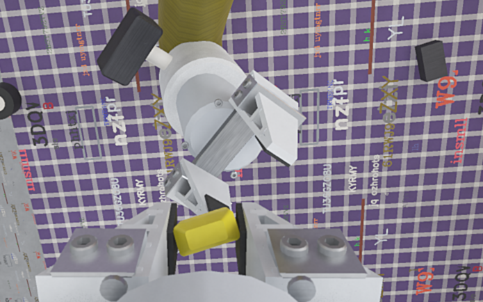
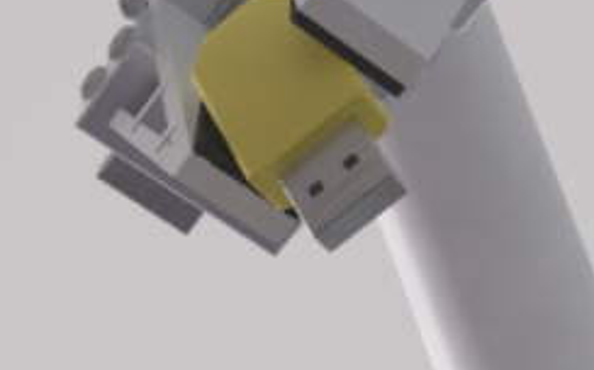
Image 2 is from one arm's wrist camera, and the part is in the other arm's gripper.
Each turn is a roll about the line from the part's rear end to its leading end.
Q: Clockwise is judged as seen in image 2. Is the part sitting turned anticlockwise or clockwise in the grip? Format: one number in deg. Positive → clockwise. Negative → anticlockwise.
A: +17
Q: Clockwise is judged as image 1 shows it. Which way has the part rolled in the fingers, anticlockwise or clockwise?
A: anticlockwise
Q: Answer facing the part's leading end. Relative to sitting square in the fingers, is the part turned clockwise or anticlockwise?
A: clockwise
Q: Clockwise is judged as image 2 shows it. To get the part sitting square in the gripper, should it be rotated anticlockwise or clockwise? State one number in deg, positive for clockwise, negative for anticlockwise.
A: -17
